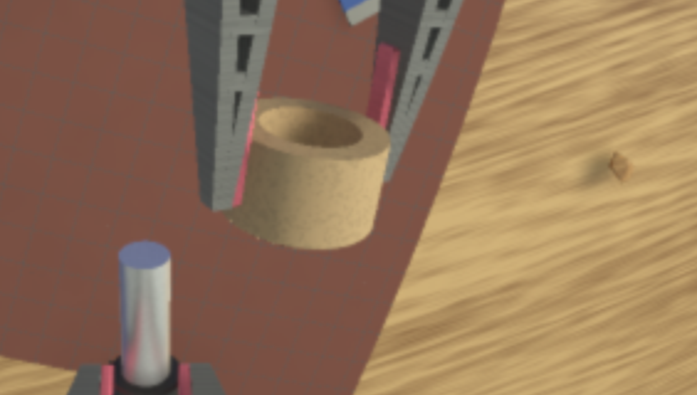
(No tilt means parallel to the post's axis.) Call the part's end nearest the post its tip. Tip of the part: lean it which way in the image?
Right
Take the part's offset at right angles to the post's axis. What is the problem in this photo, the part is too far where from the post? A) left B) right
B
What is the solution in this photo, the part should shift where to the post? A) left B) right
A
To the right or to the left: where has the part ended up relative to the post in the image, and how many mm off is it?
To the right, 29 mm
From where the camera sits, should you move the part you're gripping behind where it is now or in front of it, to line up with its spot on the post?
In front
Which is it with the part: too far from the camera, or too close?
Too far from the camera, 13 mm.
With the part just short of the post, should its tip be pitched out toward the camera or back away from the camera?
Back away from the camera
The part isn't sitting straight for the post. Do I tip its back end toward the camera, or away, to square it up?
Toward
